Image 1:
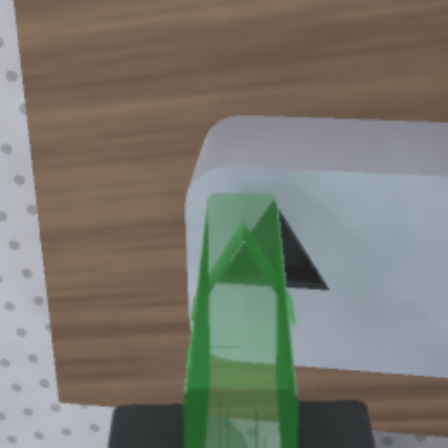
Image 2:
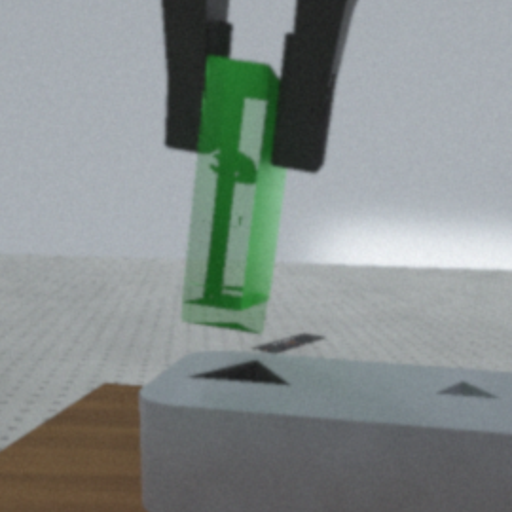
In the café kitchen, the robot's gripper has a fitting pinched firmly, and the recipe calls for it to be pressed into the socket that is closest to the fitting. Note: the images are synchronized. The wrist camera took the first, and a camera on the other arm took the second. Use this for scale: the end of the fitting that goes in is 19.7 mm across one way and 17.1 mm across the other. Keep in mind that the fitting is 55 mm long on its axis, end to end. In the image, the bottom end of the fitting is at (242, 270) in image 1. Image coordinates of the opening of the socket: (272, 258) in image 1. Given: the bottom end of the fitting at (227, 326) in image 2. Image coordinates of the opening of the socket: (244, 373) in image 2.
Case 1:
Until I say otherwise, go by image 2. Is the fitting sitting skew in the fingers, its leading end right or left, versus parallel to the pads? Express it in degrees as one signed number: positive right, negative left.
2
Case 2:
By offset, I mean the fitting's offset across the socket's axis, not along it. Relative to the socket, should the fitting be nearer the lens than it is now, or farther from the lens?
Nearer
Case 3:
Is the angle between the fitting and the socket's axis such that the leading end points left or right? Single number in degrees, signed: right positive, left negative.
-6
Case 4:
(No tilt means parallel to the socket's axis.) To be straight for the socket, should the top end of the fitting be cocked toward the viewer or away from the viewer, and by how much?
Toward the viewer, 4°
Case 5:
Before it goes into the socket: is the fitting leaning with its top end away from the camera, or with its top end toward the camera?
away
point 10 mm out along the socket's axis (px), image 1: (270, 289)
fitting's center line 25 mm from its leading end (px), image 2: (240, 219)
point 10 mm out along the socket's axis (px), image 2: (245, 332)
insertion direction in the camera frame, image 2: [-0.05, 0.96, 0.29]
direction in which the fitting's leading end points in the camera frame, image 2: [-0.14, 0.97, 0.21]
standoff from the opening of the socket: 10.2 mm
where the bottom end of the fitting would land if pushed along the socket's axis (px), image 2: (226, 367)
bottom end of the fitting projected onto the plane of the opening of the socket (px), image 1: (247, 239)
